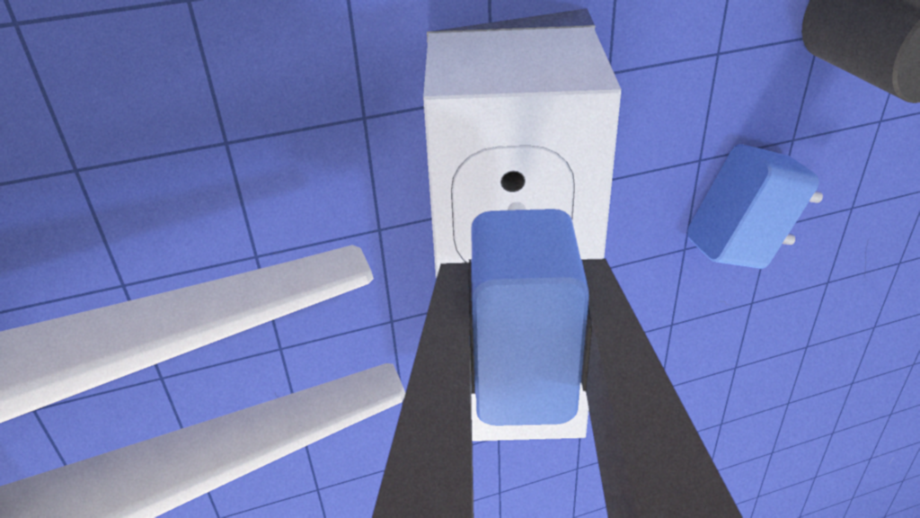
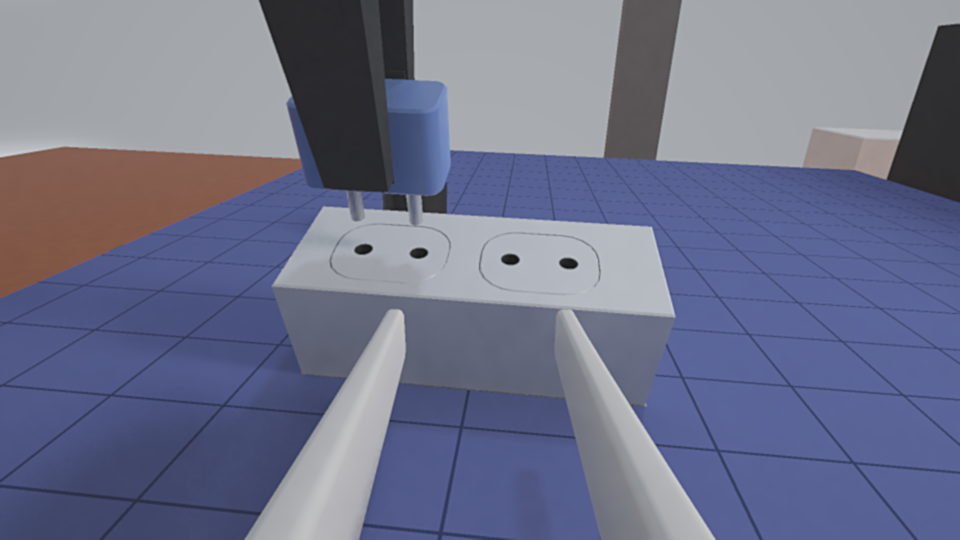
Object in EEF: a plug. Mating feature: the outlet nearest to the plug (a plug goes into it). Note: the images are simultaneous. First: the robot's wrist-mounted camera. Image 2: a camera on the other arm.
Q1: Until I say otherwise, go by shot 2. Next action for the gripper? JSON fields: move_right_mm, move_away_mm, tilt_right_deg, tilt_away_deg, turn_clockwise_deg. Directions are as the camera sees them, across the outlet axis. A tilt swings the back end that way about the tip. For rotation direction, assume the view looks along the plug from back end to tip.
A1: {"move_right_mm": -0.1, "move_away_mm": 0.0, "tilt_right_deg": 0, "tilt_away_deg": 0, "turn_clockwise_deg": 0}
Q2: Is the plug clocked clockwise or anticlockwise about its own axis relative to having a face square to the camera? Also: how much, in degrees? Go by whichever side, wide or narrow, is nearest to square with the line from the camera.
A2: 19° clockwise
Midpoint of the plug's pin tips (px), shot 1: (516, 241)
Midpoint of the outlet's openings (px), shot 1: (512, 213)
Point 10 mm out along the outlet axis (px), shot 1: (515, 235)
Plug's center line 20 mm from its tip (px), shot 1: (521, 292)
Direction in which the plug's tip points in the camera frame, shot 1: [0.00, -0.60, 0.80]
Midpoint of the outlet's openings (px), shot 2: (391, 251)
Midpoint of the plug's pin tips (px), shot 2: (387, 220)
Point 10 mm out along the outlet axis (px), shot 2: (387, 226)
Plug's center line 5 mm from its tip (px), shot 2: (385, 207)
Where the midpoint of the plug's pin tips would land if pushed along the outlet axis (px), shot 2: (391, 251)
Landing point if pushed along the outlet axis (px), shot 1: (512, 213)
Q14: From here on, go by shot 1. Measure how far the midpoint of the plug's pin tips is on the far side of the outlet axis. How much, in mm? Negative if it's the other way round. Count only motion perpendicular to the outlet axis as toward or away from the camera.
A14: 0.1
